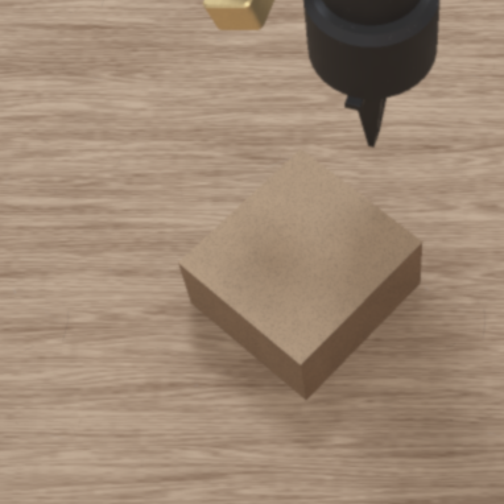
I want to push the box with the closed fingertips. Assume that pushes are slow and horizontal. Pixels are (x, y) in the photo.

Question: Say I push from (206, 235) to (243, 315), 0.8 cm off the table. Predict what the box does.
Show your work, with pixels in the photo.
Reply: In the photo, it goes mostly down.
The center of mass is at (303, 273). Projected to the push's height, it's at (305, 288).
The push's line passes left of the center of mass.
Pushing down, left of the center of mass, turns it counterclockwise.
Answer: It slides, and turns counterclockwise by about 30° (seen from above).
